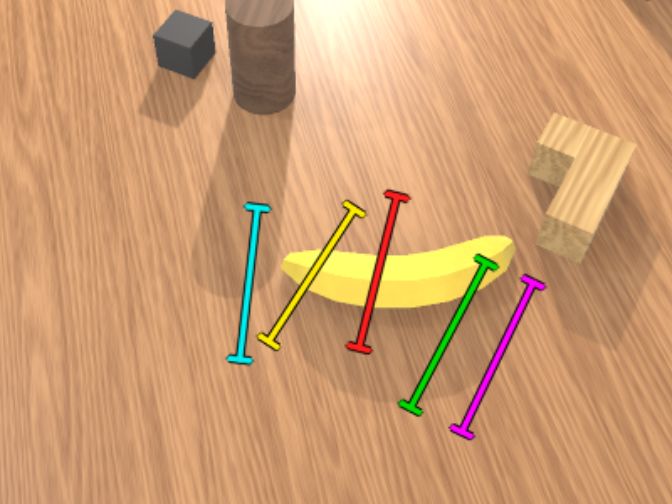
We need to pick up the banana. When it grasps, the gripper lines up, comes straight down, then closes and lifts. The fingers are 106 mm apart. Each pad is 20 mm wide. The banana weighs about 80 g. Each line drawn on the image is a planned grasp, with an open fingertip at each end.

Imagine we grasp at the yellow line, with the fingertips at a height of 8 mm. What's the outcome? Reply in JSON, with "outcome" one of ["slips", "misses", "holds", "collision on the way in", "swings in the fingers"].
{"outcome": "holds"}
